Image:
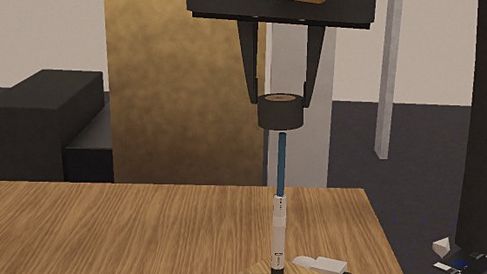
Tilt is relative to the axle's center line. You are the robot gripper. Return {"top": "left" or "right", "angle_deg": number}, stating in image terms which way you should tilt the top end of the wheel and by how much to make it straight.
{"top": "right", "angle_deg": 2.9}
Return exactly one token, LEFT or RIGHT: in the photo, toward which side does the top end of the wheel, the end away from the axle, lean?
LEFT
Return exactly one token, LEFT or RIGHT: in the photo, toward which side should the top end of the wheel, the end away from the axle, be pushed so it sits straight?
RIGHT
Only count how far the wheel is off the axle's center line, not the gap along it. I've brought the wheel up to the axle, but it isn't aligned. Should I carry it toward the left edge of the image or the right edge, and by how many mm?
The right edge, 1.7 mm
